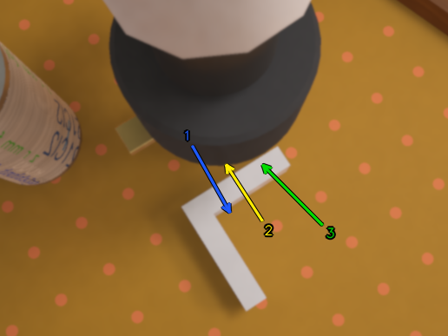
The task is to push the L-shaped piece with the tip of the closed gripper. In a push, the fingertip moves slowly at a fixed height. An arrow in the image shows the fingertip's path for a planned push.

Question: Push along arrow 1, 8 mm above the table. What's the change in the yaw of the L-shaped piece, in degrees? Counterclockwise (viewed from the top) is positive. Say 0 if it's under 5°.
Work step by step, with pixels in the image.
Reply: The push goes from [192, 146] to [229, 211].
In the image, it goes mostly down.
The center of mass is at [233, 221].
The push's line passes through the center of mass.
Pushing down, through the center of mass, slides it with almost no turn.
Answer: 0
